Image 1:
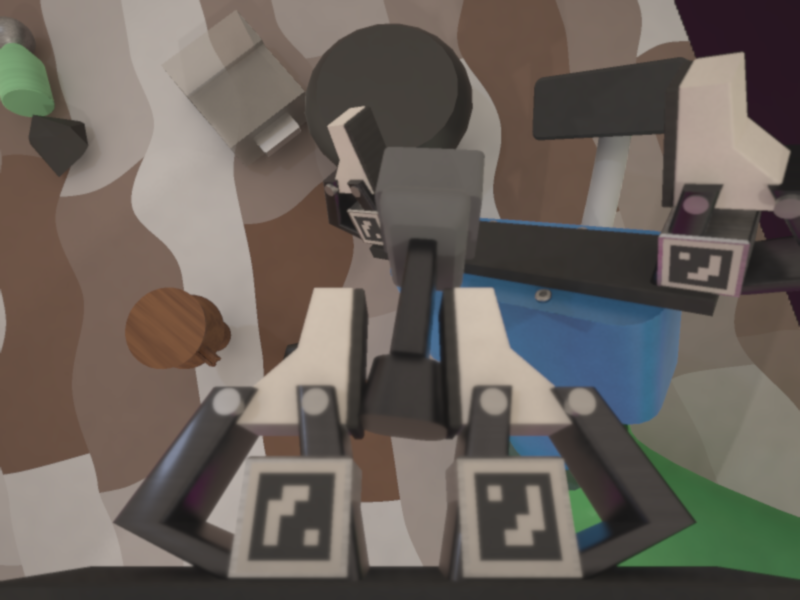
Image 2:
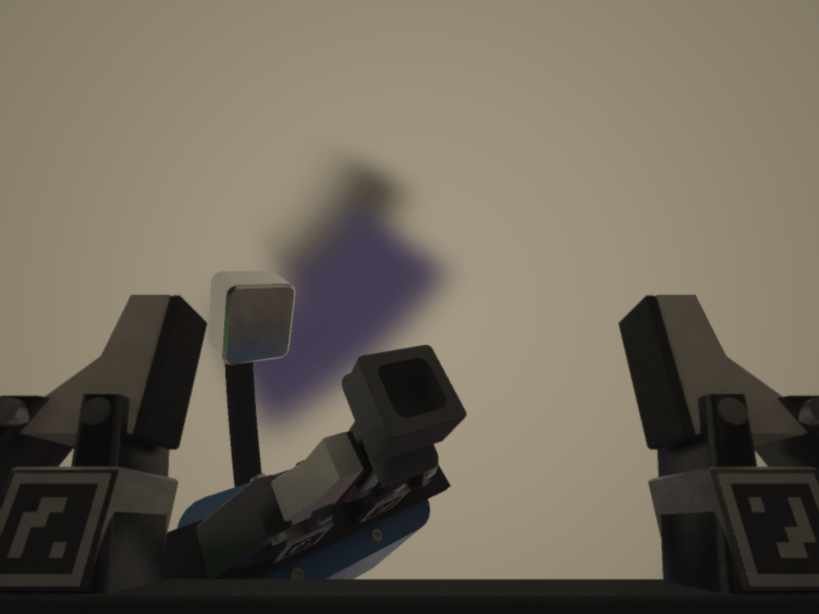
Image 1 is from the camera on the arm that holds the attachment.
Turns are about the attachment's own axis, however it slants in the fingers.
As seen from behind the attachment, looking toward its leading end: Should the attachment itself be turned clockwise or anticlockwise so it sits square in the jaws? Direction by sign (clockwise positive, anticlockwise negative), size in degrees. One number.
4
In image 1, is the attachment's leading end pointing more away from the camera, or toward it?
Away
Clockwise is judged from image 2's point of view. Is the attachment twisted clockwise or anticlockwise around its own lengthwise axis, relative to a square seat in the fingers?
Clockwise
